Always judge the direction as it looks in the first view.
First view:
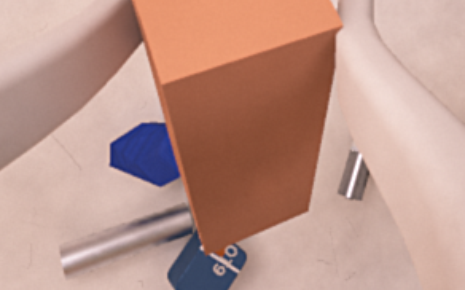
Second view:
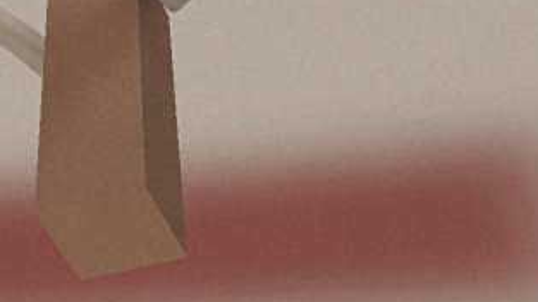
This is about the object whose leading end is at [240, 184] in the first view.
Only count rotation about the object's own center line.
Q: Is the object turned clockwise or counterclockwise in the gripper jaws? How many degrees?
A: Counterclockwise, 26°

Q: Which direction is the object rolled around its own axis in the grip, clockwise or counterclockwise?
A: Counterclockwise
